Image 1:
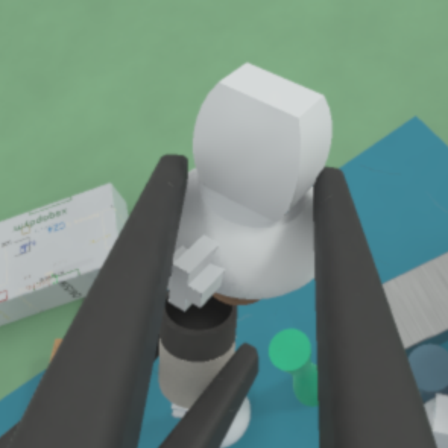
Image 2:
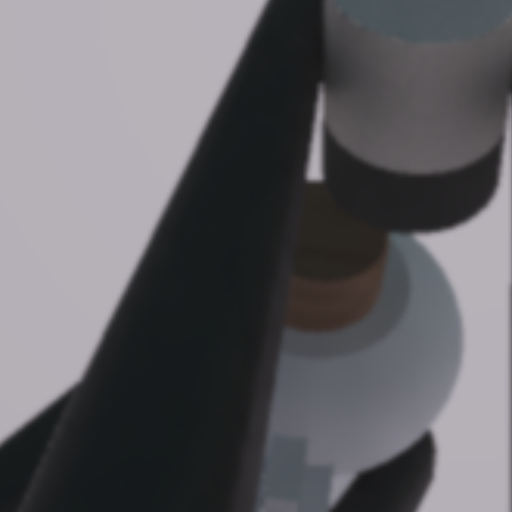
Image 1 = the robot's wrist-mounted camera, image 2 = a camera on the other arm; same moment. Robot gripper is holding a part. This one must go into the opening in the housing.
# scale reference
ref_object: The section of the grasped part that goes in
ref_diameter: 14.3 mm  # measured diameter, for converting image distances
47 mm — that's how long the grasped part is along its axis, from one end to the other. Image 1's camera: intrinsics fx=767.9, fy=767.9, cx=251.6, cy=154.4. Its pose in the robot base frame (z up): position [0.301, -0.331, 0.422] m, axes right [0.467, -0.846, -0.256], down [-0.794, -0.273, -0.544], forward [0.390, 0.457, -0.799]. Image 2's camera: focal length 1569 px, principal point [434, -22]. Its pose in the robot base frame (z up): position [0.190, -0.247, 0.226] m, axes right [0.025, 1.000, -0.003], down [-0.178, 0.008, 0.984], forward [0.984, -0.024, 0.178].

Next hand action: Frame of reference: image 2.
Swing the part's rear end 5° right, pivoting on its tip. Move the part 8.5 mm right and 1.4 mm toward the camera. Then guide it straight in.
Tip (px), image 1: [236, 280]
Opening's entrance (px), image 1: [198, 305]
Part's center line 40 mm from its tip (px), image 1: [265, 124]
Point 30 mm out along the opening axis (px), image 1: [203, 195]
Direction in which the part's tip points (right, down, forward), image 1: [-0.14, 0.80, 0.59]
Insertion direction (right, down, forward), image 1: [-0.07, 0.84, 0.54]
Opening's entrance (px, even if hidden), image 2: [410, 168]
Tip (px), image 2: [321, 229]
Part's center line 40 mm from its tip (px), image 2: [282, 458]
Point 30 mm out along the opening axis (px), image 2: [395, 359]
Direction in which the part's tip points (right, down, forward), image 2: [0.16, -0.77, -0.62]
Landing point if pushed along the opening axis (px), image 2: [323, 154]
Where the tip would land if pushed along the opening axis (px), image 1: [234, 318]
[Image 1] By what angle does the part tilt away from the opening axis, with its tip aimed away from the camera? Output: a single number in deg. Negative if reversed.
4
